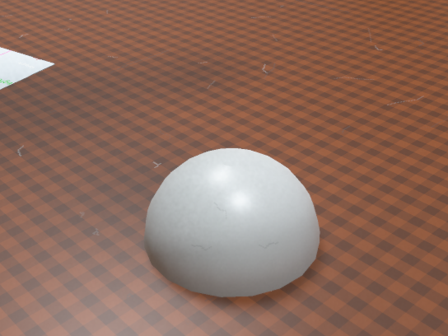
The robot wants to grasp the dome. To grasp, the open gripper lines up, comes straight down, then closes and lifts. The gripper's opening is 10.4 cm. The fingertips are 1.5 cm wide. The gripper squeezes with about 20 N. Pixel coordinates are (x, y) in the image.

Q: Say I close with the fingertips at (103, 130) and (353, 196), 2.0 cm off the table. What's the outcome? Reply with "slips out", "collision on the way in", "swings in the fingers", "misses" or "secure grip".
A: slips out
